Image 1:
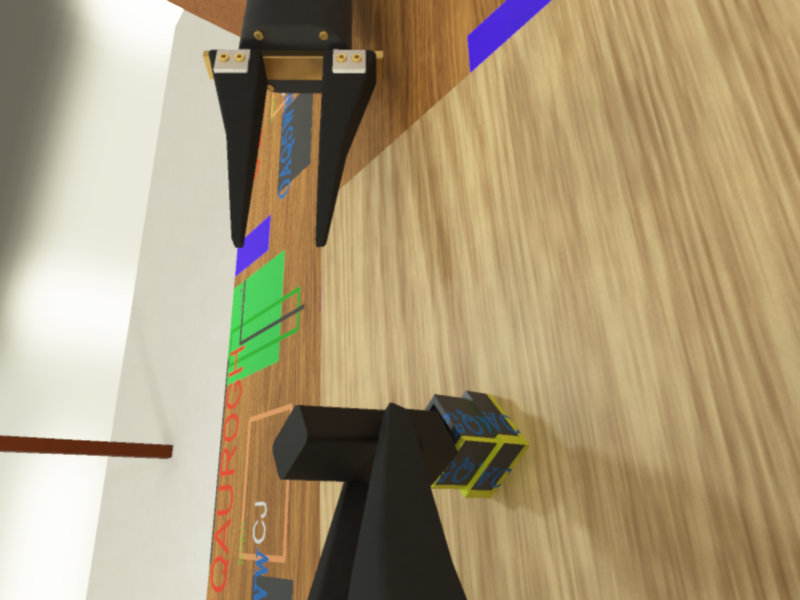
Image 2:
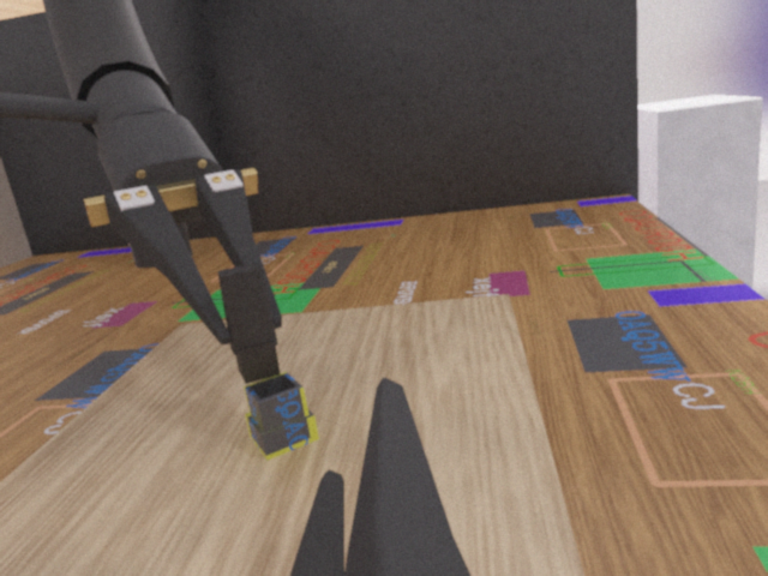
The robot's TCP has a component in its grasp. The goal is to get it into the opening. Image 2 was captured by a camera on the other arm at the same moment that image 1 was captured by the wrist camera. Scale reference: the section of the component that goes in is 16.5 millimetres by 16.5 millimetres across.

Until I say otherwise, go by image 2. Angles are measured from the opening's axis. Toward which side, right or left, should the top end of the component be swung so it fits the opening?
left
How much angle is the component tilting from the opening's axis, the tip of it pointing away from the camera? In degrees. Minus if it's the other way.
-0.3
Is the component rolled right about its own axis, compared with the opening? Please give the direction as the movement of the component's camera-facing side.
no
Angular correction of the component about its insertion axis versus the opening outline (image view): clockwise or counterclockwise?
counterclockwise
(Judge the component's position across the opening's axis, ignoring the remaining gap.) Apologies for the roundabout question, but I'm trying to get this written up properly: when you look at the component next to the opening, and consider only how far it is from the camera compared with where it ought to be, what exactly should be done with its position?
Move it closer to the camera
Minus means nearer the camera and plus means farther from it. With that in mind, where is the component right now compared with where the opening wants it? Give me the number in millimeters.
+6.3 mm
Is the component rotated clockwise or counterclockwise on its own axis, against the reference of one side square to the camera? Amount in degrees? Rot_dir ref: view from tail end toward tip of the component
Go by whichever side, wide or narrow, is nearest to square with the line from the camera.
counterclockwise, 8.2°
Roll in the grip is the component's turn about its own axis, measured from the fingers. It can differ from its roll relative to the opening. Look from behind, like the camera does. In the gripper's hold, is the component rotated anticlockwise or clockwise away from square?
It's rotated clockwise by 6.0 degrees.
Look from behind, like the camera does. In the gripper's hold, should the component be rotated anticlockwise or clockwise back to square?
It should be rotated anticlockwise by 6.0 degrees.
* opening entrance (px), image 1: (432, 440)
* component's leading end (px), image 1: (435, 448)
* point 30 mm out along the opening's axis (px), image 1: (357, 434)
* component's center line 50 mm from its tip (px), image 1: (292, 442)
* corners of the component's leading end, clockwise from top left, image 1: (438, 413), (458, 452), (432, 484), (414, 444)
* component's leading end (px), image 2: (259, 373)
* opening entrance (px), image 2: (272, 386)
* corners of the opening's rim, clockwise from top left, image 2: (249, 386), (283, 374), (297, 386), (261, 399)
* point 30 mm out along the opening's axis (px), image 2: (260, 326)
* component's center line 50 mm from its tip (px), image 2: (240, 271)
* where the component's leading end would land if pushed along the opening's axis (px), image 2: (261, 383)
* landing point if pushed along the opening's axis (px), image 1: (447, 449)
